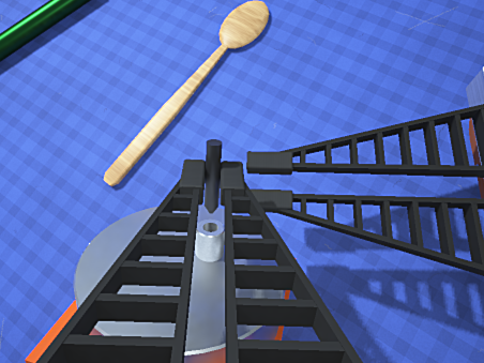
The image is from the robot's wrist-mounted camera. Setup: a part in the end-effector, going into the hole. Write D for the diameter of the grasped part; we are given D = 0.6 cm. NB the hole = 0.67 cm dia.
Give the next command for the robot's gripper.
It's lined up and straight, so slide it straight in.
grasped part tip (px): (211, 212)
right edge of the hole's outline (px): (218, 227)
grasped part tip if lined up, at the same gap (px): (211, 212)
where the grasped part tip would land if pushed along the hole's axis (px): (210, 227)
